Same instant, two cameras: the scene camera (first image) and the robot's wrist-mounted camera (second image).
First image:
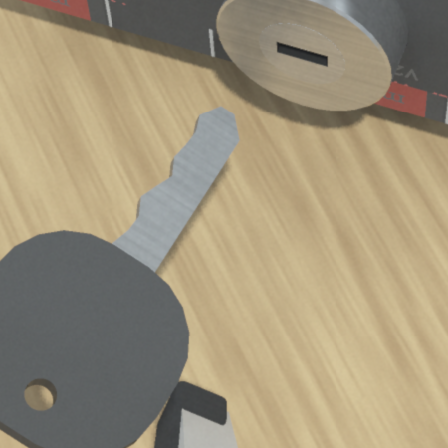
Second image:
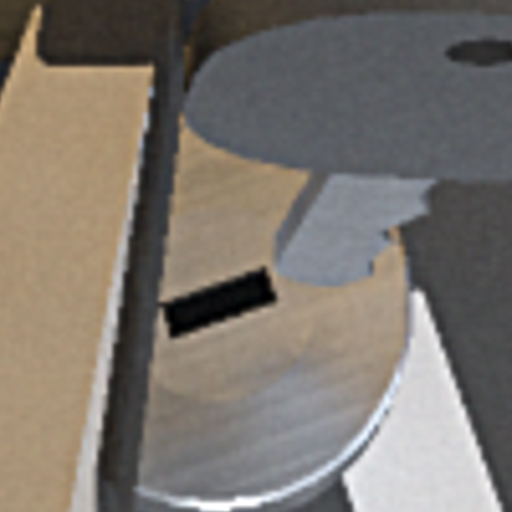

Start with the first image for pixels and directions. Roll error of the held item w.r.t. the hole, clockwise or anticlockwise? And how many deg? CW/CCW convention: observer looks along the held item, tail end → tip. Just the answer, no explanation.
clockwise, 20 deg
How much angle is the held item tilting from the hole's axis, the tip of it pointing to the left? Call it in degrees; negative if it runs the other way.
-7
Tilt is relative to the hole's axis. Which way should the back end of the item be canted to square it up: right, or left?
It should be canted right.
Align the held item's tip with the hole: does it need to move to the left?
no
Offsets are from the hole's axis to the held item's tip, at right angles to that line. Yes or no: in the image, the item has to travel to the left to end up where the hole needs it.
No
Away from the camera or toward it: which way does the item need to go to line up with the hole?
away
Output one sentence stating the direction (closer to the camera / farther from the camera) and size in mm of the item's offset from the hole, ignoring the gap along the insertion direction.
The item is 1.5 mm closer to the camera.
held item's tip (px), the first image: (225, 113)
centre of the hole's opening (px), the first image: (302, 53)
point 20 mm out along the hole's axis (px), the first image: (252, 164)
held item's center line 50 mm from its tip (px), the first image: (29, 412)
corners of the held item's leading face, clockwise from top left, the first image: (221, 105), (234, 114), (230, 120), (217, 112)
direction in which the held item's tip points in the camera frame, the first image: [0.46, -0.73, 0.51]
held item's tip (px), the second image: (321, 269)
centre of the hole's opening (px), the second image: (219, 302)
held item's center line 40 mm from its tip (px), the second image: (452, 72)
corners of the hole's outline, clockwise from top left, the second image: (159, 303), (266, 265), (279, 302), (171, 340)
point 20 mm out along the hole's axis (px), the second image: (224, 233)
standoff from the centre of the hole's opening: 15.3 mm
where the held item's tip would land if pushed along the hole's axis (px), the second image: (311, 319)
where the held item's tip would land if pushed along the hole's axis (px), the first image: (264, 30)
